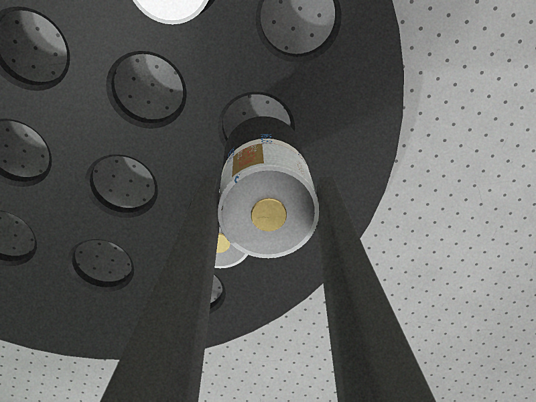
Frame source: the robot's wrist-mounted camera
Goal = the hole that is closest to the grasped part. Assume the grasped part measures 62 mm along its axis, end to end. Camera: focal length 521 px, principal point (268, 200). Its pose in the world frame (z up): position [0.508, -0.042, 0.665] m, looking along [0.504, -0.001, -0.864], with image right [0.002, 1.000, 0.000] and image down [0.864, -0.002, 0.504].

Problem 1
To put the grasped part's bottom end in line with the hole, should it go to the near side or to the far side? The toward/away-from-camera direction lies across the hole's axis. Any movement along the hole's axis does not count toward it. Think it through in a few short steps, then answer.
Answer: Leading end at (263, 153), hole at (256, 128)
Gap along the axis ≈ 33.6 mm
Pushed straight in, it lands at (263, 124)
Its miss has a component of 5.1 px to the near side
Scale that way ≈ 1.93 px/mm
Offset = 5.1 / 1.93 = 2.6 mm
So: far side
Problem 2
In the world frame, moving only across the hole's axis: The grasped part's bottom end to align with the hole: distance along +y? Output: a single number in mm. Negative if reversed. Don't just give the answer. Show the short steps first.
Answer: Move right ≈ -3.5 mm, along [0.04, 1.00, 0.00]
Move to the far side ≈ 2.7 mm, along [1.00, -0.04, 0.00]
y: -3.5 × 1.0 + 2.7 × -0.04 = -3.6 mm
So: -3.6
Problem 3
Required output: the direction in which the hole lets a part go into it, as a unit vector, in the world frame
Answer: [0.00, 0.00, -1.00]
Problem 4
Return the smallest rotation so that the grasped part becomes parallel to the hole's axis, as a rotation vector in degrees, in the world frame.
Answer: [2, 7, 0]
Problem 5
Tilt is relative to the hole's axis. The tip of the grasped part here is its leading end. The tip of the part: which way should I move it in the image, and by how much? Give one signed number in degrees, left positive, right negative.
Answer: -2°
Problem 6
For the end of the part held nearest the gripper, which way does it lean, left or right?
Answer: right
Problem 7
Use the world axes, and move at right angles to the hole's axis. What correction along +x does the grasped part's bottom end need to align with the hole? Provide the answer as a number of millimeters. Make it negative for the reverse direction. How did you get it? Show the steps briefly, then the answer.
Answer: Move right ≈ -3.5 mm, along [0.04, 1.00, 0.00]
Move to the far side ≈ 2.7 mm, along [1.00, -0.04, 0.00]
x: -3.5 × 0.04 + 2.7 × 1.0 = 2.6 mm
So: 2.6
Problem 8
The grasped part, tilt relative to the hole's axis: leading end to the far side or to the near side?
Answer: far side
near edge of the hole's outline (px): (257, 95)
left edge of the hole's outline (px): (222, 127)
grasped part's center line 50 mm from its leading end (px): (267, 200)
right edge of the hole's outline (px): (290, 130)
